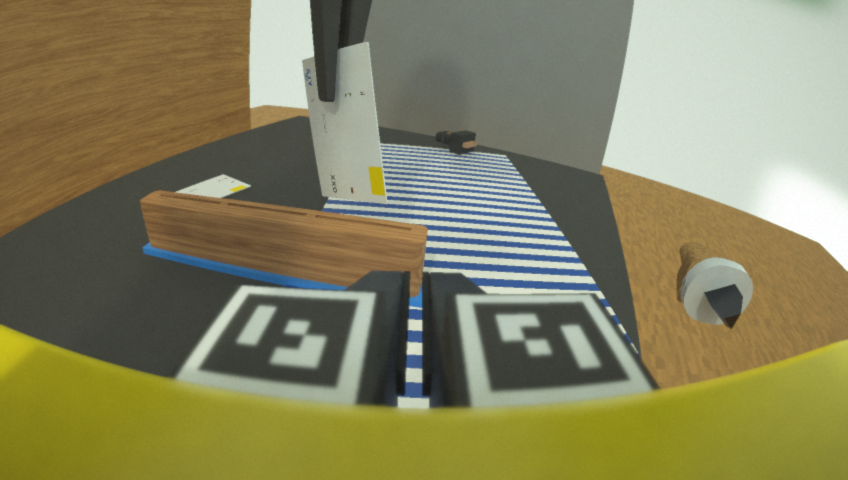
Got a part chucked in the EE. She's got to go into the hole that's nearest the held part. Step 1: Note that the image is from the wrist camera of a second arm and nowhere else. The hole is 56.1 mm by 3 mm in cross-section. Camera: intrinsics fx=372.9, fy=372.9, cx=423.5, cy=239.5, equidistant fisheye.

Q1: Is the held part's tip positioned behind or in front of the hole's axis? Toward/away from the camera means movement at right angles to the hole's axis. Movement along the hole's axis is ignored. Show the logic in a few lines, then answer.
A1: Tip at (352, 199), hole at (362, 222)
Gap along the axis ≈ 7.9 mm
Pushed straight in, it lands at (352, 211)
Its miss has a component of 10.3 px away from the viewer
Scale that way ≈ 0.77 px/mm
Offset = 10.3 / 0.77 = 13.4 mm
=> behind
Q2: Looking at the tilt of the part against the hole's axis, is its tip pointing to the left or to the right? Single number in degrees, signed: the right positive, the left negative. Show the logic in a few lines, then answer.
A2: Tip at (352, 199)
50 mm back along its center line: (339, 114)
If it were straight, that would be at (354, 114)
The difference has a component of 15.6 px to the left
At about 1.83 px/mm, that's 15.6 / 1.83 = 8.5 mm
Its tail end leans asin(8.5 / 50) = 10° that way, so its tip points to the right
=> 10
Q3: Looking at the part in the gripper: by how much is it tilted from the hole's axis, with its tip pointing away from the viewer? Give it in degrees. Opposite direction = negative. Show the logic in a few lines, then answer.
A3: If it were straight, the part would be seen about 66° from end-on
It's seen about 74° from end-on
Its tail end leans 74 - 66 = 8° away from the viewer, so its tip points toward the viewer
=> -8
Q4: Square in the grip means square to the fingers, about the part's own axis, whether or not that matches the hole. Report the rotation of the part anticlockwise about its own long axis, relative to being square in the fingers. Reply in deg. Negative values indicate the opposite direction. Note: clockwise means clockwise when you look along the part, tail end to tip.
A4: 18
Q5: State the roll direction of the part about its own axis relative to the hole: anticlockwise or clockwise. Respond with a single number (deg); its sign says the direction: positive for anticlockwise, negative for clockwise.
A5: -28
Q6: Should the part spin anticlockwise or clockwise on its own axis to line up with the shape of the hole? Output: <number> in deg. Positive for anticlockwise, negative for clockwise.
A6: 28
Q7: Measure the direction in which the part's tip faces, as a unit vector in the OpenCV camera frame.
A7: [0.09, 0.91, 0.40]
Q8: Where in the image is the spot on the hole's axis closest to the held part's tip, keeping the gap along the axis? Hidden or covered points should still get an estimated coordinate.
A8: (362, 209)
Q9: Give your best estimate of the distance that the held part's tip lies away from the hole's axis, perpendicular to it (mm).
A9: 14.7 mm
